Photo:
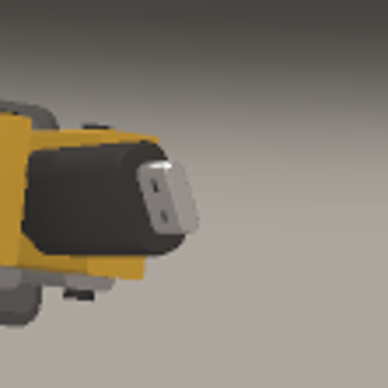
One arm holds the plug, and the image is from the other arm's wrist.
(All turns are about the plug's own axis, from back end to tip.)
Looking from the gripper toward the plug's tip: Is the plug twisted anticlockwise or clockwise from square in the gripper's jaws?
Clockwise
